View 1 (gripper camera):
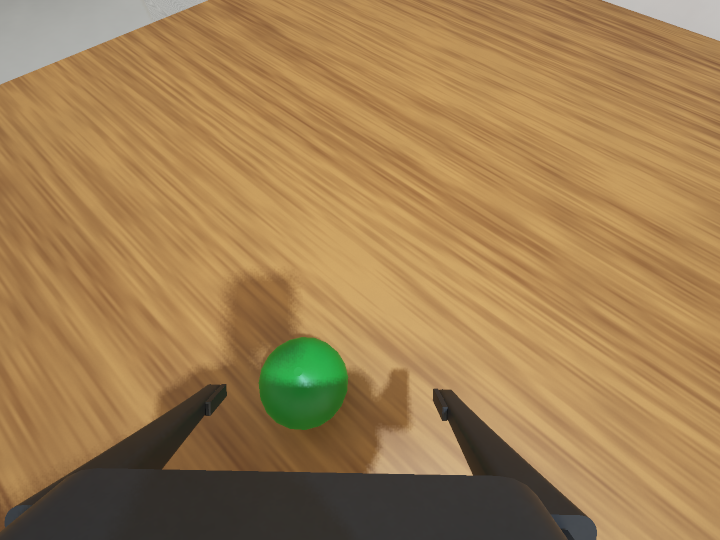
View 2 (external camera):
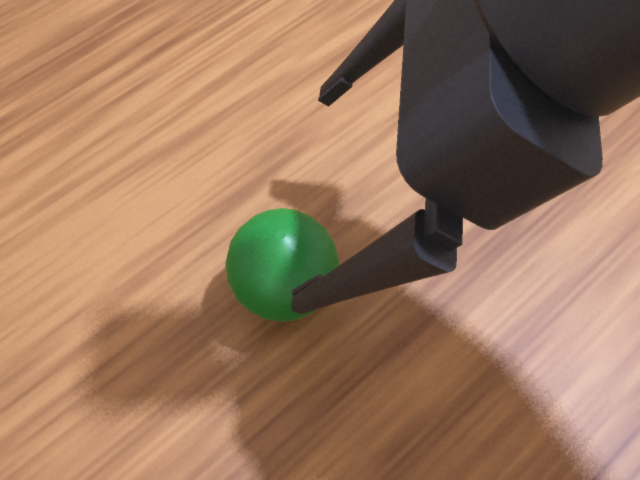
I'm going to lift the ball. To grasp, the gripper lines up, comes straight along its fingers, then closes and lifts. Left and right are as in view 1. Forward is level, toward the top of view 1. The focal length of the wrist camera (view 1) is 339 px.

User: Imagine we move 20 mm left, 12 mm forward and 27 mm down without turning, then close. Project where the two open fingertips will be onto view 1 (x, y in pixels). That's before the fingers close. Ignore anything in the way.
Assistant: (209, 373) and (381, 377)

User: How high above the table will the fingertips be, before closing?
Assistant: 26 mm

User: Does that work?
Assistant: Yes.
